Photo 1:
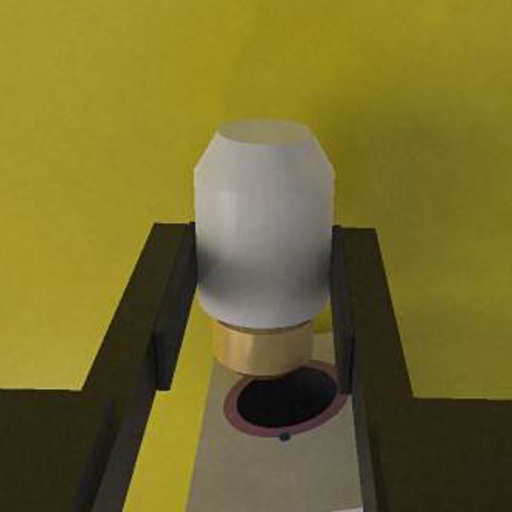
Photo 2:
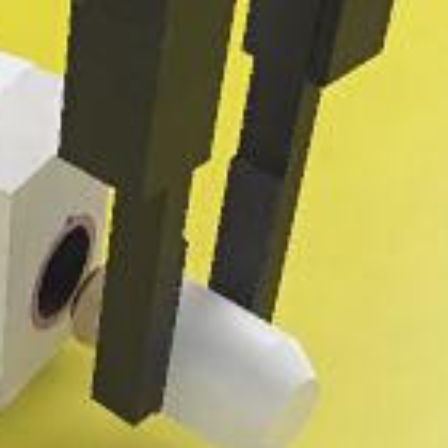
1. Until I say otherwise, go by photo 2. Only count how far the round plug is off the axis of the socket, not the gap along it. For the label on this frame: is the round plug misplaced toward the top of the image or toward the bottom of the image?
Bottom
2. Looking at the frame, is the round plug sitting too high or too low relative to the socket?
Too low
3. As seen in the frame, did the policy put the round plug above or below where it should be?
Below
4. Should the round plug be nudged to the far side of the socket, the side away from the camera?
No
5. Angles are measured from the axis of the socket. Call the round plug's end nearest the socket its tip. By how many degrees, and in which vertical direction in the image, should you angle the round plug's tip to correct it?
8° down
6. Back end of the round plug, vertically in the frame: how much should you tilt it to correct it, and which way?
8°, up
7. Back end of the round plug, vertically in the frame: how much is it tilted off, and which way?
8°, down
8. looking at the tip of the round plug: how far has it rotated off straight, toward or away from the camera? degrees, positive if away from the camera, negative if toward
+8°
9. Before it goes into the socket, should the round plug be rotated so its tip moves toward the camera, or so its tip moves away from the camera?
It should be rotated so its tip moves toward the camera.
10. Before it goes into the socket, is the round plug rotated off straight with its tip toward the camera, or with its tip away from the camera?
It's rotated with its tip away from the camera.
